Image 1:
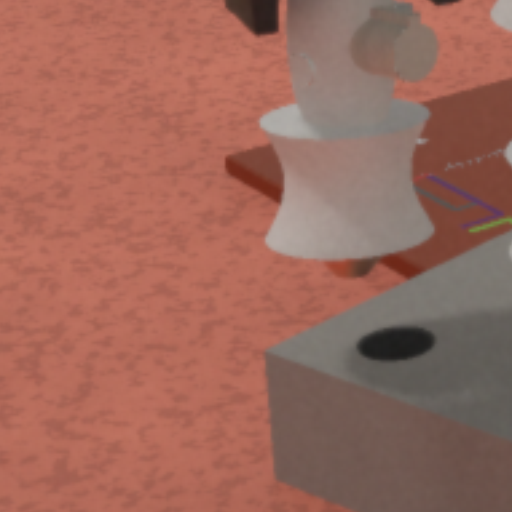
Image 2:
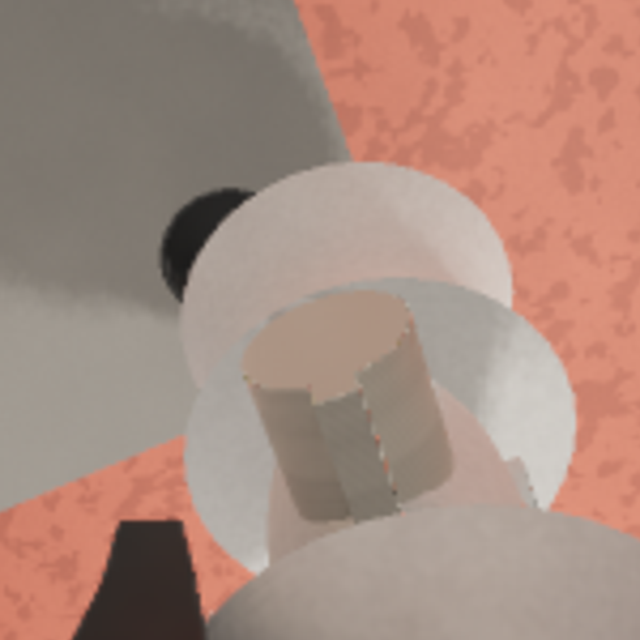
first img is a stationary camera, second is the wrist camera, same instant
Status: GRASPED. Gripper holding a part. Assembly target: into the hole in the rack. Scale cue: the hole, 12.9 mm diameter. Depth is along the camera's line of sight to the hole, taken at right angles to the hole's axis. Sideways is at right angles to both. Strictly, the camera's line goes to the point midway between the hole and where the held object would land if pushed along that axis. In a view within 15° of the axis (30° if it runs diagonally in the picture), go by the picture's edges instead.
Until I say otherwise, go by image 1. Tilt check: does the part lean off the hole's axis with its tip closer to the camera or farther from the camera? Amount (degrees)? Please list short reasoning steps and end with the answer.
Tip at [352, 272]
30 mm back along its center line: [345, 110]
If it were straight, that would be at [341, 116]
The difference has a component of 6.6 px farther from the camera
At about 2.04 px/mm, that's 6.6 / 2.04 = 3.2 mm
Its tail end leans asin(3.2 / 30) = 6° that way, so its tip points closer to the camera
Answer: closer, 6°

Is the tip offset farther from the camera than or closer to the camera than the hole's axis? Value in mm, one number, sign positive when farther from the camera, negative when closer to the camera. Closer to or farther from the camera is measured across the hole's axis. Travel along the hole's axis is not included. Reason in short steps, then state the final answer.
Image 1: tip at [352, 272], hole at [396, 343]
Image 2: tip at [335, 283], hole at [226, 254]
Let g be the gap along the axis, d the offset away from image 1's camera, and s the offset to the right in image 1
s ≈ -6.8 mm
In image 1 it looks 13.2 mm out along the axis: 0.9 g + 0.45 d = 13.2
In image 2 it looks 8.7 mm across the axis (right is positive): -0.59 d - 0.81 s = 8.7
Solving: g = 17.4 mm, d = -5.4 mm
Answer: -5.4
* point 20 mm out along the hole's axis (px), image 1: [390, 243]
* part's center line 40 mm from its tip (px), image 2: [398, 544]
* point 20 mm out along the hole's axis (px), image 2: [248, 327]
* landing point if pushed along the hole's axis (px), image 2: [306, 224]
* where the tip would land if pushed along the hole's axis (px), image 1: [358, 361]
